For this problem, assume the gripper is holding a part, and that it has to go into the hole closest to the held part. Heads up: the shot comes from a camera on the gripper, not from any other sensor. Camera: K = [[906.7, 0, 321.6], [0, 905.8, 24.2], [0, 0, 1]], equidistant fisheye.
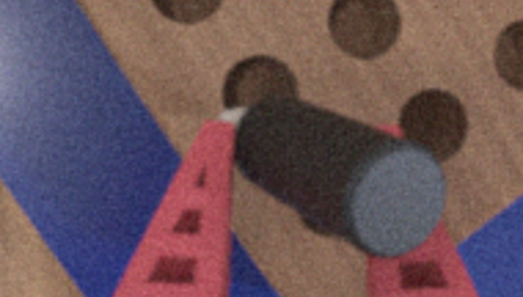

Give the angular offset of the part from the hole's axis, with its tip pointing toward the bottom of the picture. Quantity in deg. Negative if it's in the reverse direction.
-10
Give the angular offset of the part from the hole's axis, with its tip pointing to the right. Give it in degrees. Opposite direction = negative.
-16
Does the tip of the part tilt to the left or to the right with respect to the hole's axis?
Left
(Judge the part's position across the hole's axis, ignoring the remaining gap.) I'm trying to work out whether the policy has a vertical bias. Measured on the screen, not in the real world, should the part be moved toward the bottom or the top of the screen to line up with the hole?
Top
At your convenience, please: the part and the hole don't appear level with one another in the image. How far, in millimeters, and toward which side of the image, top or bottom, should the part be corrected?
Toward the top, 4.1 mm
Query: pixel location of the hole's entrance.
(260, 93)
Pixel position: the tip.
(227, 116)
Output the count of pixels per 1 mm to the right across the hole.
5.4
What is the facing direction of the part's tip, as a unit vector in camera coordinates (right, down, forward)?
[-0.47, -0.10, 0.88]
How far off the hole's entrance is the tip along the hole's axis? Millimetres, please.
Unclear when looking along the axis: roughly 1 to 18 mm. A side view would settle it.
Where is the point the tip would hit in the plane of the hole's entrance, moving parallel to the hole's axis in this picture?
(225, 116)
